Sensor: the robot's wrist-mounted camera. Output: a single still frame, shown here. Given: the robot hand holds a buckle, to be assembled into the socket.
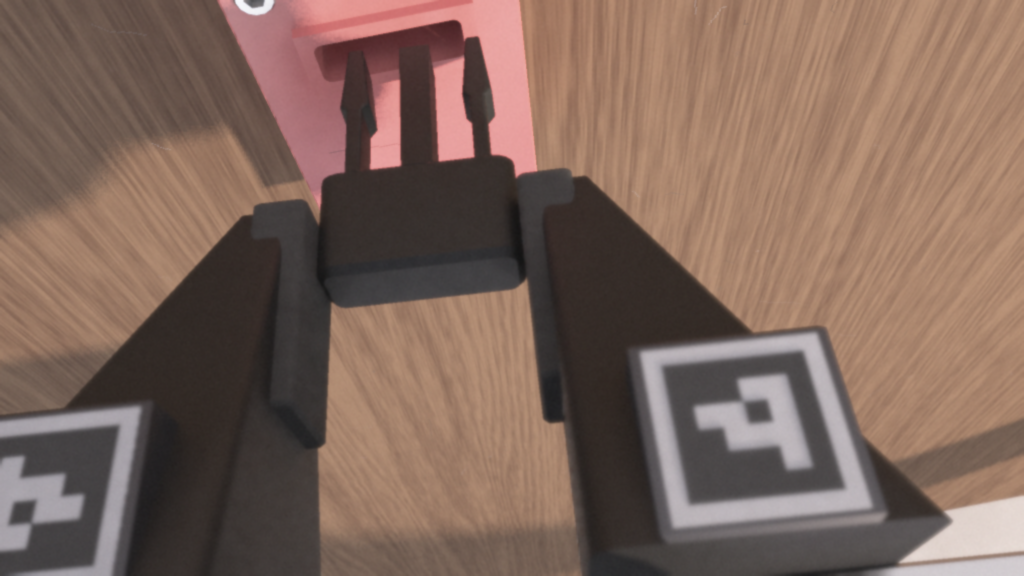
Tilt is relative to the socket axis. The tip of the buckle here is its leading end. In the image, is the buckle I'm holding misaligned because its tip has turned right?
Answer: Yes

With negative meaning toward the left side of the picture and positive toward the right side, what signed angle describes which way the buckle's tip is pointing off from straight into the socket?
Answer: +5.2°

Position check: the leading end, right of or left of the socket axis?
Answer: Right

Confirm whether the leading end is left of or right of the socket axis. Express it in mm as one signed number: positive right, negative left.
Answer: 3.7

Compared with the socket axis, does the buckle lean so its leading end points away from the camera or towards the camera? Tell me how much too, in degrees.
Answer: Towards, 0.4°

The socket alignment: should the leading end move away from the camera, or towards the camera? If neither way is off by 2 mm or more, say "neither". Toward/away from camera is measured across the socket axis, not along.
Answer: neither
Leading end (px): (417, 60)
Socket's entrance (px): (391, 51)
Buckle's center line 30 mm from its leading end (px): (422, 219)
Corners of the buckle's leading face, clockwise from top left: (348, 51), (479, 35), (484, 69), (358, 84)
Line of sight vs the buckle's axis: 42.1°
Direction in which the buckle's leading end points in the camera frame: [-0.08, -0.84, 0.53]
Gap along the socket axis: 2.9 mm
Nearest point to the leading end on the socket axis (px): (393, 64)
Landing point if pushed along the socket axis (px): (415, 47)
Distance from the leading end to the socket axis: 3.7 mm
